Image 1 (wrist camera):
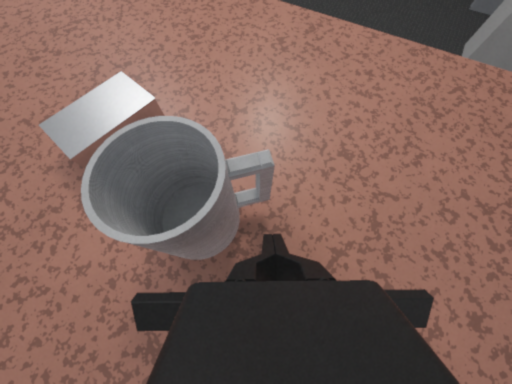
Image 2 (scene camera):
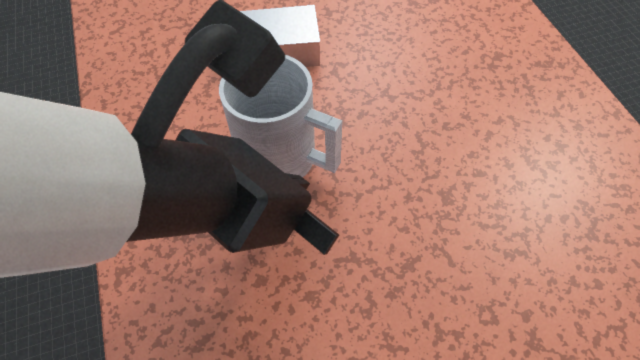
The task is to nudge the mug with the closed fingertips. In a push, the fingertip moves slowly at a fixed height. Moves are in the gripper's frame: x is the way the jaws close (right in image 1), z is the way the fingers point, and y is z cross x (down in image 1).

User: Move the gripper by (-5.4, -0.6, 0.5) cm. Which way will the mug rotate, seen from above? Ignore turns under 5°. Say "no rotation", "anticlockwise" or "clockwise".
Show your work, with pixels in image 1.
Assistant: The push goes from (272, 248) to (192, 237).
In image 1, it goes mostly left.
The center of mass is at (195, 202).
The push's line passes below the center of mass.
Pushing left, below the center of mass, turns it clockwise.
Answer: clockwise

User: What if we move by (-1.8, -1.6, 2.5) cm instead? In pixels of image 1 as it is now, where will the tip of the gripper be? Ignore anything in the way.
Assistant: (245, 212)

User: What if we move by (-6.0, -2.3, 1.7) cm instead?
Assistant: (187, 207)

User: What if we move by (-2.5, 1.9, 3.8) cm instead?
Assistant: (240, 244)
